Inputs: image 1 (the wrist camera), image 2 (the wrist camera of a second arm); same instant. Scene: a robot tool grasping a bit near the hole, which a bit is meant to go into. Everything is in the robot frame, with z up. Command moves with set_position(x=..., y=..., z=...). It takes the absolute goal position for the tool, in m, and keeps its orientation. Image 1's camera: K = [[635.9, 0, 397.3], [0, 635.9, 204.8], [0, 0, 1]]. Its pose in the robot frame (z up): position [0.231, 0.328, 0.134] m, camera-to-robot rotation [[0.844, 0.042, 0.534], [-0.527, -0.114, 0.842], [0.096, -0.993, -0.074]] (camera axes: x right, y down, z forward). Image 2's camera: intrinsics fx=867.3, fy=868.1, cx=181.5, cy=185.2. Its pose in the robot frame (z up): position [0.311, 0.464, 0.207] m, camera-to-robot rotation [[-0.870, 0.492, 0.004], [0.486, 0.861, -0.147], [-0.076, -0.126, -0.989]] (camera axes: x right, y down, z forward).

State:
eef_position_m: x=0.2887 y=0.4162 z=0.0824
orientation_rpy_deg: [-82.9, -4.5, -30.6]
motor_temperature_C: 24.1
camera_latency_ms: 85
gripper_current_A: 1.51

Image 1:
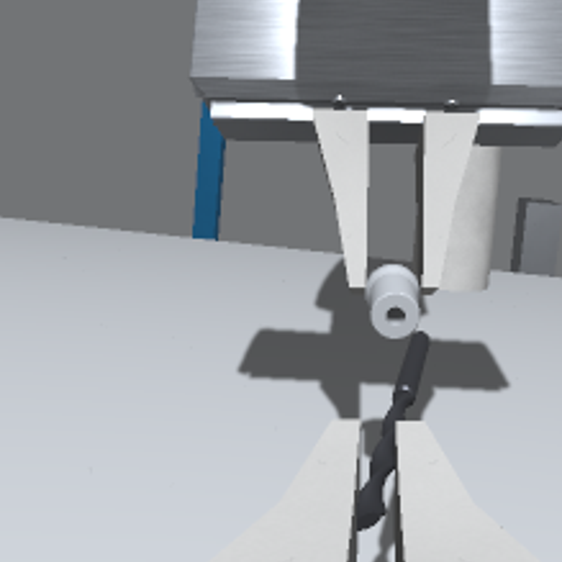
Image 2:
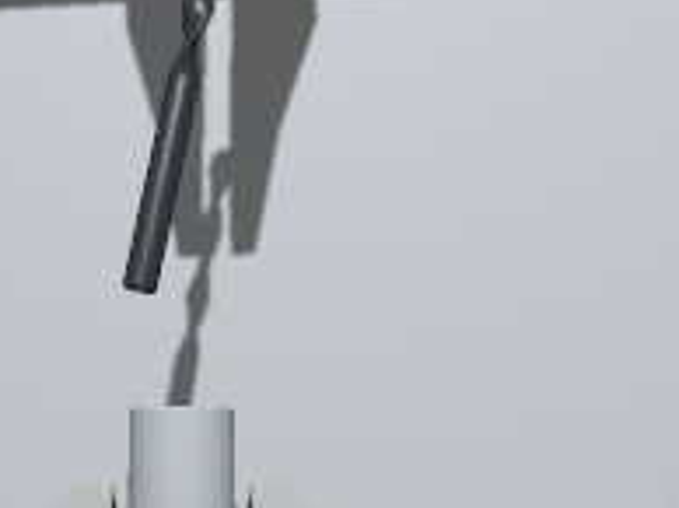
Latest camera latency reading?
85 ms
